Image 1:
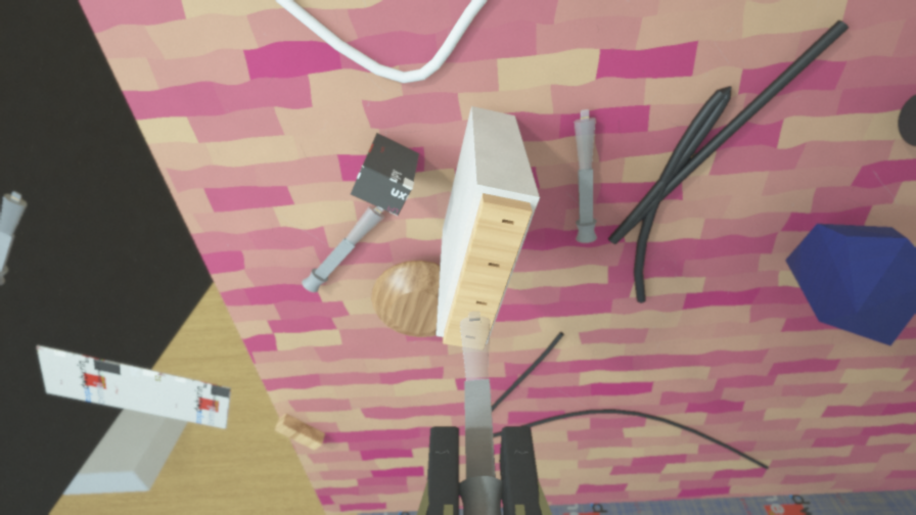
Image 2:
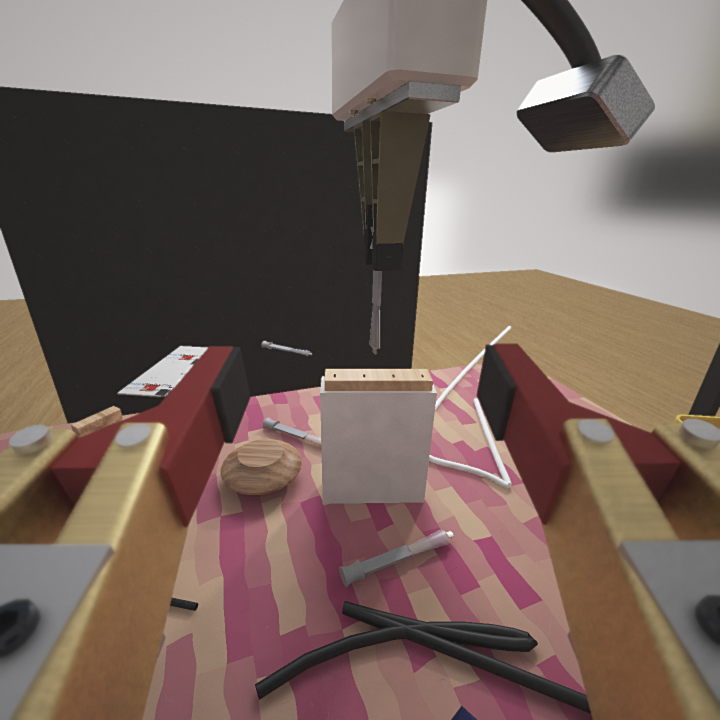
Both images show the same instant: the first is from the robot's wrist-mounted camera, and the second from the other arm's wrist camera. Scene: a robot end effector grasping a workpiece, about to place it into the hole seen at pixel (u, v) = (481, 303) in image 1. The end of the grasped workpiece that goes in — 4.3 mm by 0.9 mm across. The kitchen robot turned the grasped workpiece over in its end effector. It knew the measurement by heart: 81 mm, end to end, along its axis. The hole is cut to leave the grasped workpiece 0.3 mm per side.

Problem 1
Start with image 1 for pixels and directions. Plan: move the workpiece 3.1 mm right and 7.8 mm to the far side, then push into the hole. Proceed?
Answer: Not yet. Roll the workpiece 19.7 degrees clockwise, as seen from its rear end. Then make that move, and push it straight in.
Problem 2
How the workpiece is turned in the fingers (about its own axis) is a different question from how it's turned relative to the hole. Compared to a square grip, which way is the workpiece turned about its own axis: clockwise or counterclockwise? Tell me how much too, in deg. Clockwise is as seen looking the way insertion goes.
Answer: Unclear from this view: probably between 12.0 degrees clockwise and 19.0 degrees counterclockwise. A closer look or another angle would help.
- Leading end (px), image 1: [474, 312]
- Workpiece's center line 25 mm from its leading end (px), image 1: [476, 361]
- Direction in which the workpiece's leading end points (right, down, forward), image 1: [0.00, -0.57, 0.82]
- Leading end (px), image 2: [374, 353]
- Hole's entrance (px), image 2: [364, 375]
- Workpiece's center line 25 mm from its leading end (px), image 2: [375, 318]
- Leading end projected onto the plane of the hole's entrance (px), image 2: [373, 372]
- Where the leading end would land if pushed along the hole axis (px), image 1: [473, 288]
